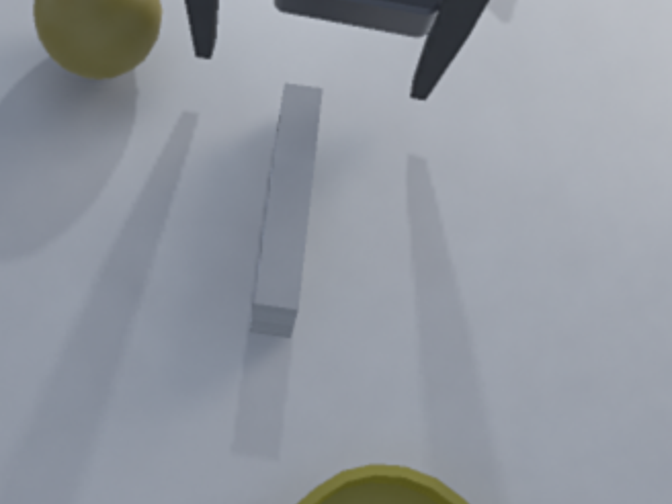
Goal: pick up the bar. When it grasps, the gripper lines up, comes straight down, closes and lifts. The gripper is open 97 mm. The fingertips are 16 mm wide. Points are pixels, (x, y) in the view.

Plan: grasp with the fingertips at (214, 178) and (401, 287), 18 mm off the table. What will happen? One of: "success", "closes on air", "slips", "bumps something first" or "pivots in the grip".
success
